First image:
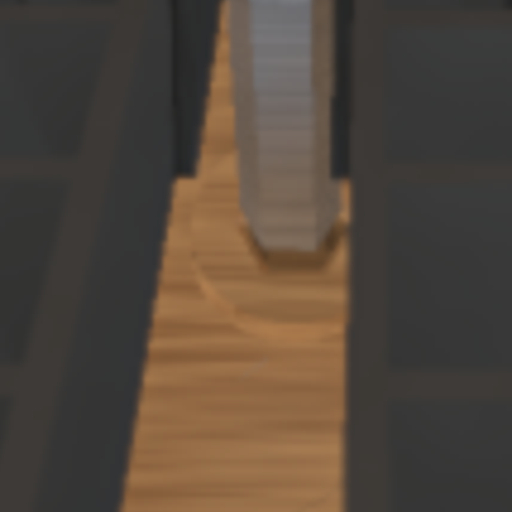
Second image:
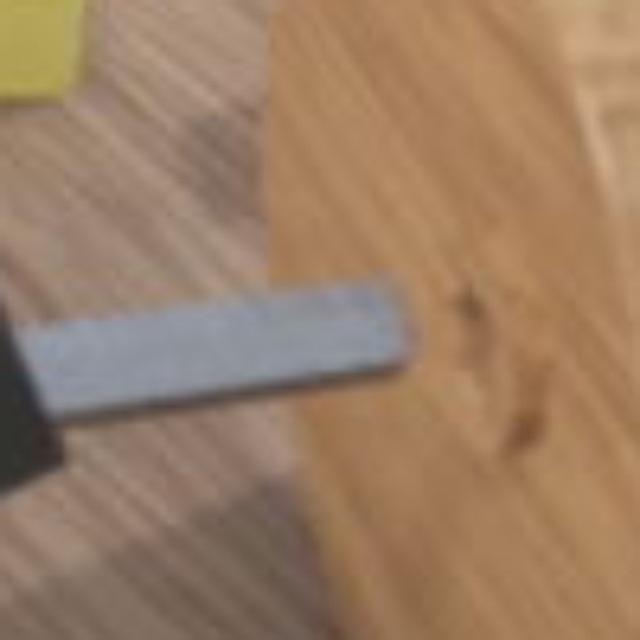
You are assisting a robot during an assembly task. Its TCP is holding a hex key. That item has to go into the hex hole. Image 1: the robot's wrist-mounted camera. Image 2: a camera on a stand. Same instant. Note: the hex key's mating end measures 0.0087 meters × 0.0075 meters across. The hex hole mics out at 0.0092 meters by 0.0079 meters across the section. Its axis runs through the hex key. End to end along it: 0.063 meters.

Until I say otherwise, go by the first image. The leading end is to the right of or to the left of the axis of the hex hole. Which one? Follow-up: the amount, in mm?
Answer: 0 mm
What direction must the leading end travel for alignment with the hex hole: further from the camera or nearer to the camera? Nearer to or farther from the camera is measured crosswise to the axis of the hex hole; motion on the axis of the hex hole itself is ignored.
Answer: further
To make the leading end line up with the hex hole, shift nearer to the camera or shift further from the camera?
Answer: further
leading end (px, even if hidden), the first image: (291, 212)
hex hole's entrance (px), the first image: (296, 223)
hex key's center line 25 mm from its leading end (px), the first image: (285, 31)
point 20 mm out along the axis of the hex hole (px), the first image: (291, 89)
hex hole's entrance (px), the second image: (471, 345)
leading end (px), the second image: (397, 327)
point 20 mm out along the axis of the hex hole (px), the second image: (243, 379)
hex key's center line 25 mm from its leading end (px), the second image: (107, 371)
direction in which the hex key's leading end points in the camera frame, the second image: [0.96, -0.12, 0.26]
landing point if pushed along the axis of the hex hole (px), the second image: (475, 316)
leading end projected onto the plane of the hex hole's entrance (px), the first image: (292, 255)
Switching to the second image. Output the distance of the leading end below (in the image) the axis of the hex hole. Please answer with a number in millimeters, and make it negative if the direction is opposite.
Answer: -2
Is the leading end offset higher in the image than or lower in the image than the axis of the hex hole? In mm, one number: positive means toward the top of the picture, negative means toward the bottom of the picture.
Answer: +2
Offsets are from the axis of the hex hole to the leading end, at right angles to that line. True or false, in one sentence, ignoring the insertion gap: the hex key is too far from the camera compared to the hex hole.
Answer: False, it is not too far from the camera.
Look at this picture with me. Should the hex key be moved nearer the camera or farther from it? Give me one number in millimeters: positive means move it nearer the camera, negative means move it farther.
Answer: -2 mm
